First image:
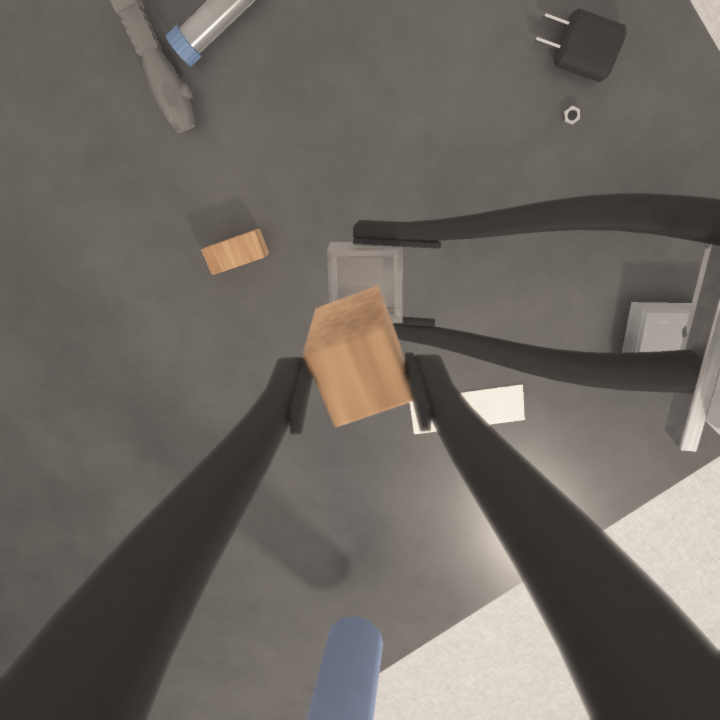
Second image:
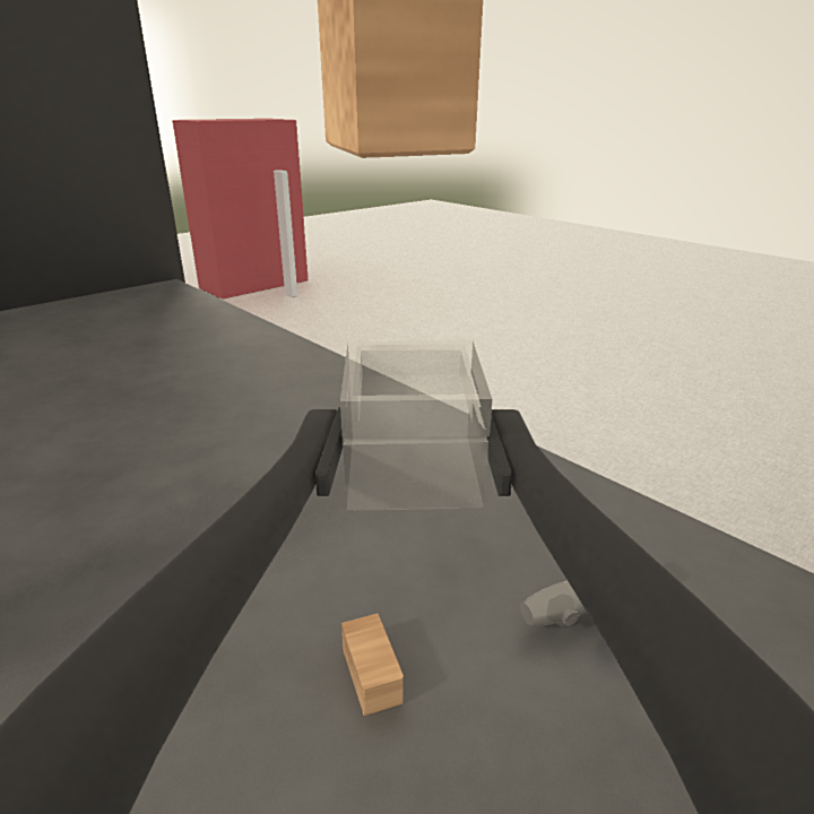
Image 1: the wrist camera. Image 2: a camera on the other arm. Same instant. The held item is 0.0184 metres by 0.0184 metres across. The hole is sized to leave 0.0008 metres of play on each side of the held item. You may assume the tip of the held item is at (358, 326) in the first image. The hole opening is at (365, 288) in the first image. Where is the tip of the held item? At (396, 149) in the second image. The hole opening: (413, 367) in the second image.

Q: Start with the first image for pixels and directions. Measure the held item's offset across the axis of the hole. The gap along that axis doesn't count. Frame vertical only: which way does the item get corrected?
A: Toward the top

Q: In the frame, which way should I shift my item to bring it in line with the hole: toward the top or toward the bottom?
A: top

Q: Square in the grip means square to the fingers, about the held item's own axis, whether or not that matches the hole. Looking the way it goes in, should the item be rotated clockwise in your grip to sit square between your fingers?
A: Yes

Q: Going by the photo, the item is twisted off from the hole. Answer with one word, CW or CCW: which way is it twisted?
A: CCW

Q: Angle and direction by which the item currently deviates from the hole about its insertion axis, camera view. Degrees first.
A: 19.2° counterclockwise

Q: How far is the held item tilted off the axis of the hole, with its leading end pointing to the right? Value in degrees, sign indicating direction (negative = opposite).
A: 0.0

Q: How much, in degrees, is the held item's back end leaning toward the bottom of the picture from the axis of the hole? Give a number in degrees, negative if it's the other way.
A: 0.0

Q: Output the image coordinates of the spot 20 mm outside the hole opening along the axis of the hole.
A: (366, 302)

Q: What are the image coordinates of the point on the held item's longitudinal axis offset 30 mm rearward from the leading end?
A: (359, 363)

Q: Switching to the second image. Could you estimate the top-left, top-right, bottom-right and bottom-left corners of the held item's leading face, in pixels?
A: (331, 146), (425, 143), (468, 153), (362, 158)

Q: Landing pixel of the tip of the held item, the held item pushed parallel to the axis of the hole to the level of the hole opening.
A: (398, 361)

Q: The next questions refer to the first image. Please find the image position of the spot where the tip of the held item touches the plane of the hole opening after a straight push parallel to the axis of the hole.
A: (357, 296)
